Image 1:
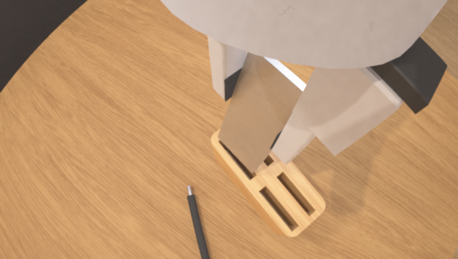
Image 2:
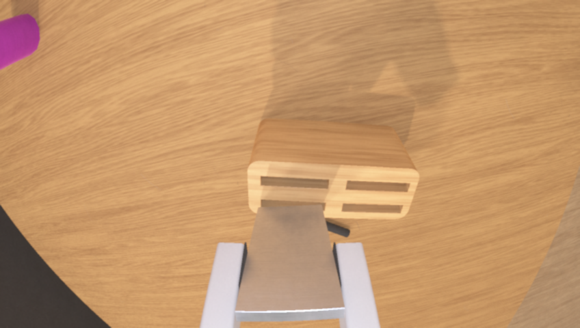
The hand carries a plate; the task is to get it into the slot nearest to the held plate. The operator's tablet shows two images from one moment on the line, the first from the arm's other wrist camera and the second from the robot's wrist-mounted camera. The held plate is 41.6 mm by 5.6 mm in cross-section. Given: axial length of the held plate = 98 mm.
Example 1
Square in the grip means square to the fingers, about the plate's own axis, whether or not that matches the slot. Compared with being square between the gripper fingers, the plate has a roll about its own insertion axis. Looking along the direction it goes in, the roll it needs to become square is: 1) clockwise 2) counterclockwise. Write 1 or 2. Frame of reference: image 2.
1

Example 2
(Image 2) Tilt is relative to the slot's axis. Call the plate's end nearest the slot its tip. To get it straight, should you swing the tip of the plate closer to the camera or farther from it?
closer

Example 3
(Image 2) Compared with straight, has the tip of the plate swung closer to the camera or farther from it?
farther

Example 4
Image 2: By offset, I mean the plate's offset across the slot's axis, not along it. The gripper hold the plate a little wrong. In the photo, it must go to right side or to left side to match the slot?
Right side

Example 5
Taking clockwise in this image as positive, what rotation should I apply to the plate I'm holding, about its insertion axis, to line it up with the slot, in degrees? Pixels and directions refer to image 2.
+5°

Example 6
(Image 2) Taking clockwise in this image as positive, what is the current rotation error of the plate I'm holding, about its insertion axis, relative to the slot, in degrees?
-5°

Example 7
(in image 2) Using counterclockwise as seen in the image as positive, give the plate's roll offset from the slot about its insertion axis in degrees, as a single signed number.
5
